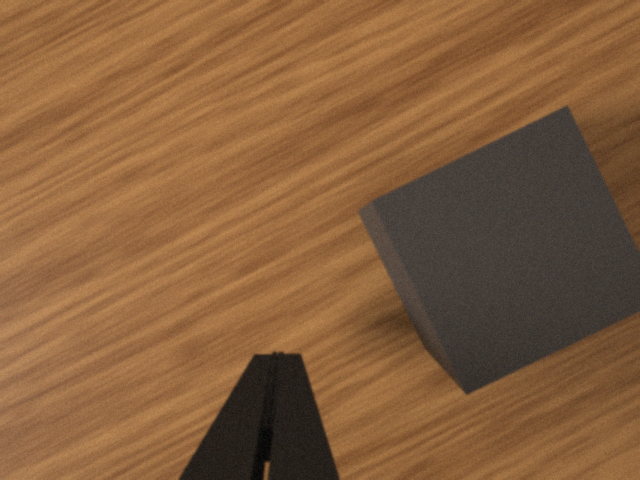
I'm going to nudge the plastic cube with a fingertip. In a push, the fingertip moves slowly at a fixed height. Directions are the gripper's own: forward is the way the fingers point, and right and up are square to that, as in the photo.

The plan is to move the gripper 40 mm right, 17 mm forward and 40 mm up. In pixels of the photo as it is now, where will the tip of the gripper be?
(441, 185)

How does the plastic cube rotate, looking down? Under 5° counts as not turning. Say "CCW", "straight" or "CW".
CW
